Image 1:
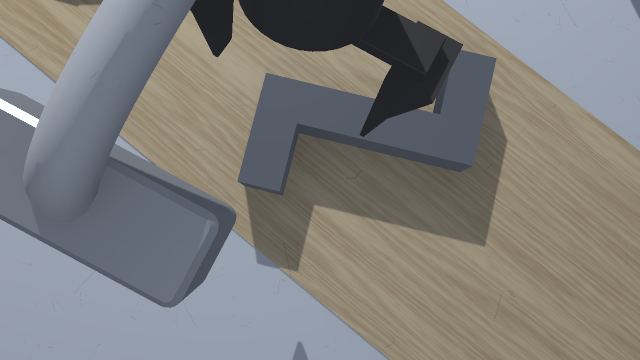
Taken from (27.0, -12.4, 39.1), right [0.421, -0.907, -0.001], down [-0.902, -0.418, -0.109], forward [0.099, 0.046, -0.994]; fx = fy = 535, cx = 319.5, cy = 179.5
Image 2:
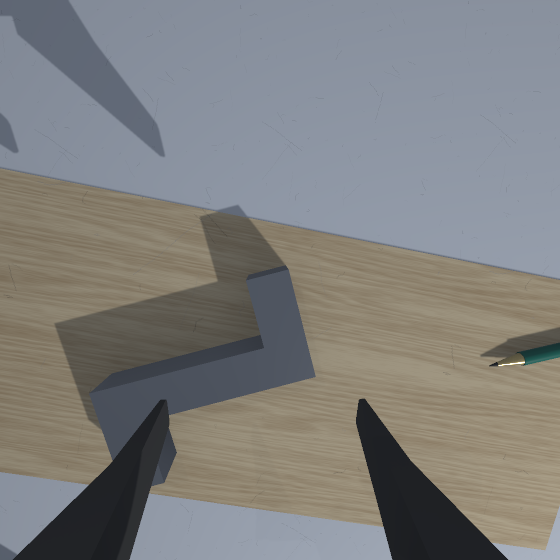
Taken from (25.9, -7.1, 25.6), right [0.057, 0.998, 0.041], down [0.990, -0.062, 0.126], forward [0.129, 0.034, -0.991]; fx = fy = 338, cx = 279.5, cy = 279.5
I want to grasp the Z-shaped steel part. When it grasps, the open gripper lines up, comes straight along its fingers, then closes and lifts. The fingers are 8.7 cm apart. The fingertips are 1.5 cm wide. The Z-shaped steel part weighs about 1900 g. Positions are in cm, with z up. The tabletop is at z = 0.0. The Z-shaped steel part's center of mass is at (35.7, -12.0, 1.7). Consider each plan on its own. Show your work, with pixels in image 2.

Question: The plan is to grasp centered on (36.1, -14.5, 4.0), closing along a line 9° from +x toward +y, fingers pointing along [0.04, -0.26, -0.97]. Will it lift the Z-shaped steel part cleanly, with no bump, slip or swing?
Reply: Open fingertips: (146, 335) and (180, 456)
Their height above the table: 4.0 cm
Way in: clear.
Between the pads: nothing. They close 0.4 cm short of it.
Answer: No

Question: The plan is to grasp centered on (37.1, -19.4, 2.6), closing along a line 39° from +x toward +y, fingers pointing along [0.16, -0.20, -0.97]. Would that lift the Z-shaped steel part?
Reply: Open fingertips: (55, 363) and (146, 447)
Their height above the table: 2.6 cm
Way in: a finger hits the Z-shaped steel part at (152, 448).
Answer: No
